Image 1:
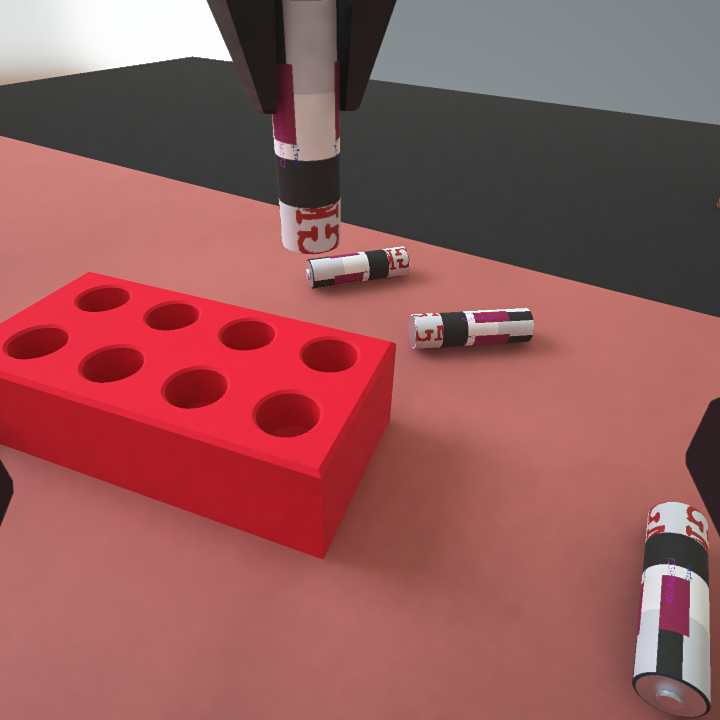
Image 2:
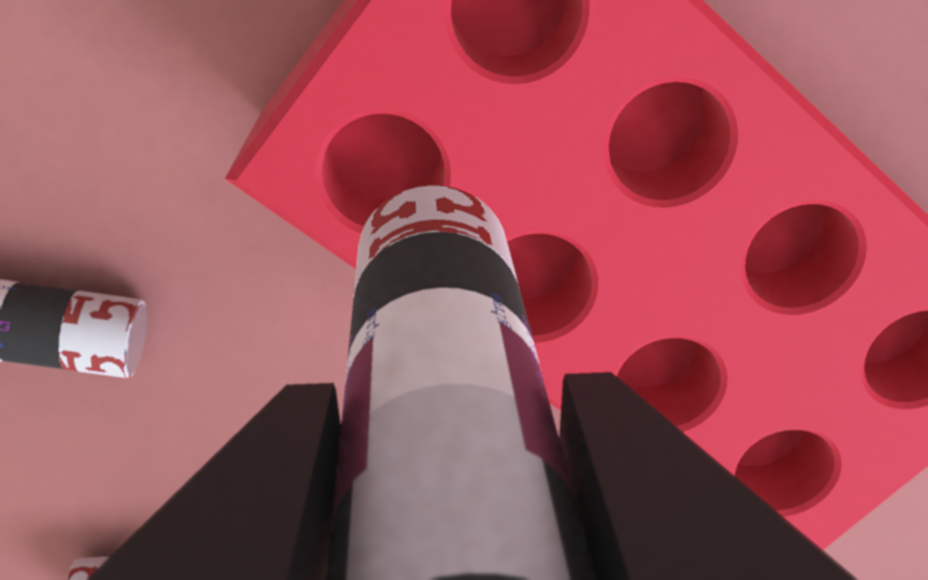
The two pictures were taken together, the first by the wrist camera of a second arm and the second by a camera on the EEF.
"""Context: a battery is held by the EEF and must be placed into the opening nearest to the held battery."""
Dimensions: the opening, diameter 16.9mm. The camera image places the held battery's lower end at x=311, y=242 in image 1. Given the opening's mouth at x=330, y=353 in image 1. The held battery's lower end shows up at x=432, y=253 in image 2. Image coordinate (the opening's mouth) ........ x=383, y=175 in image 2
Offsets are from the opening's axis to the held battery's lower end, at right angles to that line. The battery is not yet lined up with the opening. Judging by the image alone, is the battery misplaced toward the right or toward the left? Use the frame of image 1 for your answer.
Toward the left
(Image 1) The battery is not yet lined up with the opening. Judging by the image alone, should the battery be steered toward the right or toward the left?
Toward the right
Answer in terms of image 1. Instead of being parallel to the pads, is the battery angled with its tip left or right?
right
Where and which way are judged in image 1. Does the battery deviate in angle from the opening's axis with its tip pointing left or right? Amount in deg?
right, 0.9°
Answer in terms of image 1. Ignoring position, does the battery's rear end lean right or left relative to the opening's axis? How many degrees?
left, 0.9°
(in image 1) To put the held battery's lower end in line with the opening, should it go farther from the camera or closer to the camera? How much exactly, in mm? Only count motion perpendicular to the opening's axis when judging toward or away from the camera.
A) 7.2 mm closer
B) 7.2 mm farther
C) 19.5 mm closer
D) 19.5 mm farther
B
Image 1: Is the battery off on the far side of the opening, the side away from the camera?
No
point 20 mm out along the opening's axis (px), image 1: x=329, y=295
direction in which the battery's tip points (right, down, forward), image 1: [-0.01, 0.80, 0.61]
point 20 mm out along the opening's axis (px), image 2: x=378, y=232
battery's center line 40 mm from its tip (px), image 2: x=457, y=544
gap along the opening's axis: 39.1 mm
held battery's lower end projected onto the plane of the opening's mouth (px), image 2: x=427, y=133
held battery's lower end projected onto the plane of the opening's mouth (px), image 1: x=315, y=368
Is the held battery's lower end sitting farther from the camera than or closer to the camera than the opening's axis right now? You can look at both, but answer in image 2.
closer
